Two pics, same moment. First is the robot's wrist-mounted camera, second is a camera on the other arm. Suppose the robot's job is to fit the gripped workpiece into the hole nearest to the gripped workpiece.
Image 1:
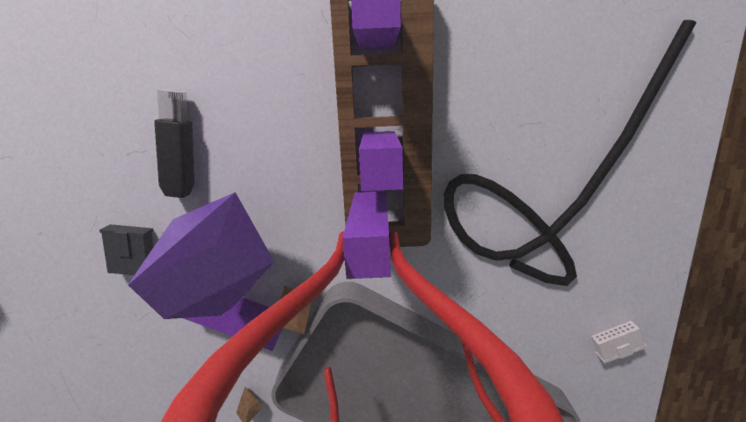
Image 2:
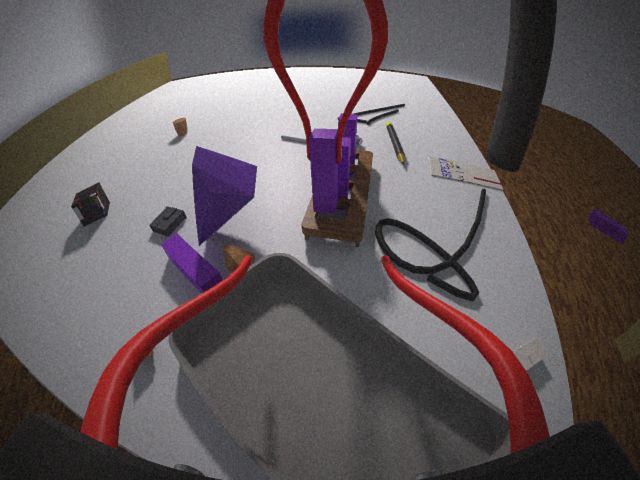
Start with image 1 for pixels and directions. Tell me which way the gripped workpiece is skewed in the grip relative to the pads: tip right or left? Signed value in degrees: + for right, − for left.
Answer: +1

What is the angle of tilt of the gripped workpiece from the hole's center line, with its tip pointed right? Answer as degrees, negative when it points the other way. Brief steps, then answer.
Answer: Tip at (371,207)
50 mm back along its center line: (368,243)
If it were straight, that would be at (370,244)
The difference has a component of 2.0 px left
At about 2.48 px/mm, that's 2.0 / 2.48 = 0.8 mm
Its back end leans asin(0.8 / 50) = 1° that way, so its tip points right
=> +1

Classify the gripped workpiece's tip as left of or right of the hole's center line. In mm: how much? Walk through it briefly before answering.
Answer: Tip at (371,207), hole at (381,205)
Gap along the axis ≈ 2.7 mm
Pushed straight in, it lands at (371,205)
Its miss has a component of 10.1 px left
Scale that way ≈ 1.84 px/mm
Offset = 10.1 / 1.84 = 5.5 mm
=> 5.5 mm left

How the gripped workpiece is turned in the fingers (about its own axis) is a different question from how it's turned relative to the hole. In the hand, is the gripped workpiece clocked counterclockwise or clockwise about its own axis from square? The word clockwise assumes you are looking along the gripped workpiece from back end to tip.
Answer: counterclockwise
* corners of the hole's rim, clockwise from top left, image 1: (357,183), (404,181), (404,225), (360,227)
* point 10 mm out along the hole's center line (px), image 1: (382,210)
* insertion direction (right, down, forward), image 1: [0.01, -0.31, 0.95]
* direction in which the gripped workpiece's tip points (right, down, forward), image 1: [0.02, -0.31, 0.95]
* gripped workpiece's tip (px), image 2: (325,206)
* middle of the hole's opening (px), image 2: (332,209)
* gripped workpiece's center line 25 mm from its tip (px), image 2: (325,180)
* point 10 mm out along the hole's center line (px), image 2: (332,199)
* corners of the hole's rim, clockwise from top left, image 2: (320,198), (349,202), (345,221), (314,217)
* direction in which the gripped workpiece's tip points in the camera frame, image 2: [0.03, 0.70, 0.71]
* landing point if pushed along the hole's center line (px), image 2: (325,208)
